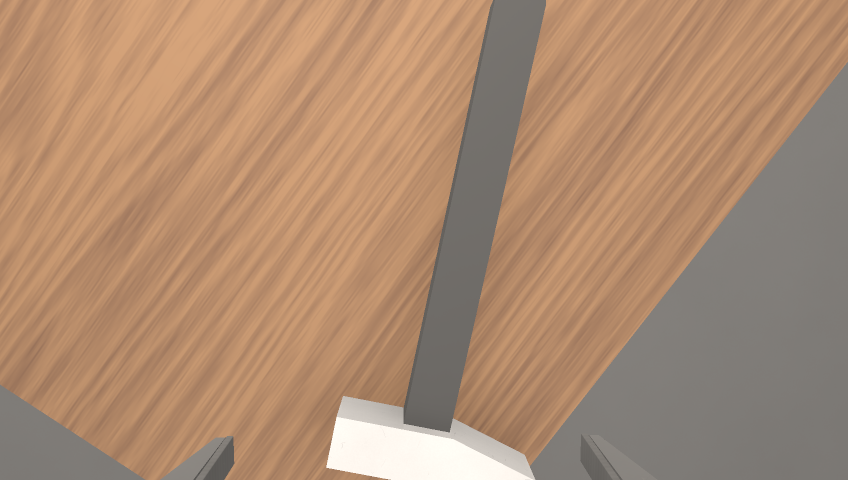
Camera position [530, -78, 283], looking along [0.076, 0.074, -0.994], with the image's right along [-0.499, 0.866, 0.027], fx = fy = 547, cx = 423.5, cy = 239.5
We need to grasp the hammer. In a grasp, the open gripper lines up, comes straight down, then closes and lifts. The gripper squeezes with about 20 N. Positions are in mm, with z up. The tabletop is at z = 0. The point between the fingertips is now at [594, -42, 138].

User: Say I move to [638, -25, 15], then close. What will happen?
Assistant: It's held firmly, and lifts cleanly.

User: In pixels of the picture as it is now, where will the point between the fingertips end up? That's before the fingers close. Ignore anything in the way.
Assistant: [394, 420]
